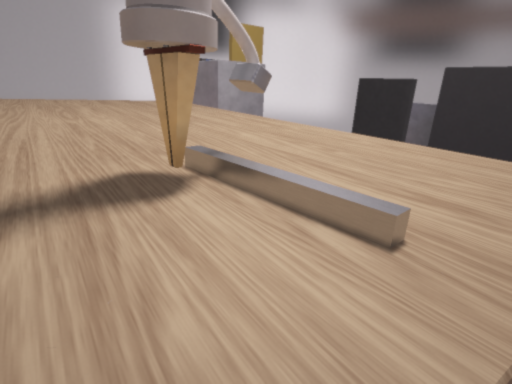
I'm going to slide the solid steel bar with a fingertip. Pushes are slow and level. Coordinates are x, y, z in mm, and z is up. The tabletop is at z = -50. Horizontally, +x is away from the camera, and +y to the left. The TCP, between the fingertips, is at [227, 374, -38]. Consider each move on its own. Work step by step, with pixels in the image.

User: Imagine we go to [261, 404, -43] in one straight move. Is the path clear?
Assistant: Path of the gripper's tip: [175, 166] to [156, 161]
Height above the table: 12 mm to 7 mm
Nothing is in the way.
Answer: Yes

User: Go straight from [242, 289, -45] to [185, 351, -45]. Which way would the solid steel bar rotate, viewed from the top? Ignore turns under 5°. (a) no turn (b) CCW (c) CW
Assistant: Center of mass: [265, 181]
Path: [256, 172] to [189, 186]
Looking along the push, its line passes 45 mm right of the center of mass.
Pushing on the right turns it counterclockwise.
Answer: b

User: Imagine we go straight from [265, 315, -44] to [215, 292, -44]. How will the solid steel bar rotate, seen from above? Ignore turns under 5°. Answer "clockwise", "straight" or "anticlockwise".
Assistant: Center of mass: [265, 181]
Path: [233, 165] to [253, 178]
Looking along the push, its line passes 1 mm left of the center of mass.
That leaves almost no lever to turn it.
Answer: straight

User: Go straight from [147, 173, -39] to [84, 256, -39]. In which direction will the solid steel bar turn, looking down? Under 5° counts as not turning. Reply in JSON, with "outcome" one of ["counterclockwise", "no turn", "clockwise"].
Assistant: Center of mass: [265, 181]
Path: [399, 202] to [311, 232]
Looking along the push, its line passes 99 mm left of the center of mass.
Pushing on the left turns it clockwise.
Answer: {"outcome": "clockwise"}

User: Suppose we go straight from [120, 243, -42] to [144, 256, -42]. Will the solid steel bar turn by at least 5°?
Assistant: Center of mass: [265, 181]
Path: [320, 215] to [297, 202]
The line of the push goes through the center of mass.
That leaves almost no lever to turn it.
Answer: No

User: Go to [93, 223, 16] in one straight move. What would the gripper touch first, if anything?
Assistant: Path of the gripper's tip: [175, 166] to [373, 144]
Height above the table: 12 mm to 66 mm
Nothing is in the way.
Answer: Nothing
